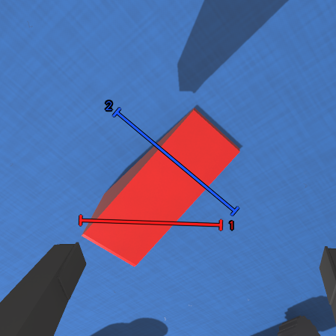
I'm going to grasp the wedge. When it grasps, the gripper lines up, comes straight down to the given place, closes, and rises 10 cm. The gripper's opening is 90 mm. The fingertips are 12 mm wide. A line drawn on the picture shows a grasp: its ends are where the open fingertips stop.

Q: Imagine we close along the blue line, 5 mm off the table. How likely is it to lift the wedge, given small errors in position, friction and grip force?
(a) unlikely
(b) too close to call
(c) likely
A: c
